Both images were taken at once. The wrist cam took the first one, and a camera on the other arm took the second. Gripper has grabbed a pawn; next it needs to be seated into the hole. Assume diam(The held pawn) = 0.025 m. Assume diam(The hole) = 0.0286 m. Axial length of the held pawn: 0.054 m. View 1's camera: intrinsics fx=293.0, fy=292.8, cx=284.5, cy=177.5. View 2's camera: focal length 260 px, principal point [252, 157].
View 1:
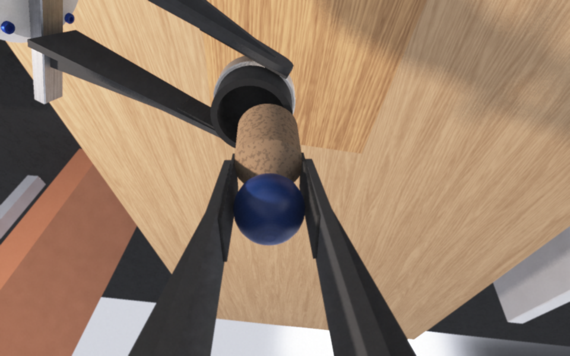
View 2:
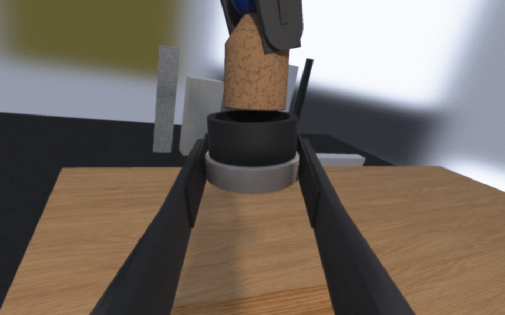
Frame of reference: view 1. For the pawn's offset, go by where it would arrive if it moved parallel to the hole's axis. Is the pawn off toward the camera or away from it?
away
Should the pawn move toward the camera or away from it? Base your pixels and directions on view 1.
toward
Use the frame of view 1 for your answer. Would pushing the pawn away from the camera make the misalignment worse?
Yes
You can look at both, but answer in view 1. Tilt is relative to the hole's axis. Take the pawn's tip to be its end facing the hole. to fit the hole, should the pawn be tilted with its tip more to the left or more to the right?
right
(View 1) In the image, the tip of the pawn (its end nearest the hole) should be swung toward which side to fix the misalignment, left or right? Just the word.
right
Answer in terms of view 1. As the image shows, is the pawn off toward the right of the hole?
Yes
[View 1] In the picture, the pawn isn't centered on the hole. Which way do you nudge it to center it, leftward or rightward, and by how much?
Leftward, 7.2 mm
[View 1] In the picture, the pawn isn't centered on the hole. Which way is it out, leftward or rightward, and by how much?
Rightward, 7.2 mm
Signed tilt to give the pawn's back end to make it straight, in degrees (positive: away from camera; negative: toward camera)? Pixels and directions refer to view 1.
-4°
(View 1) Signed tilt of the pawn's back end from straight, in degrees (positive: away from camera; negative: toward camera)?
+4°
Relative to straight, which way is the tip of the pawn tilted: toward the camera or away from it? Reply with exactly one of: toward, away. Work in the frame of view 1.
toward
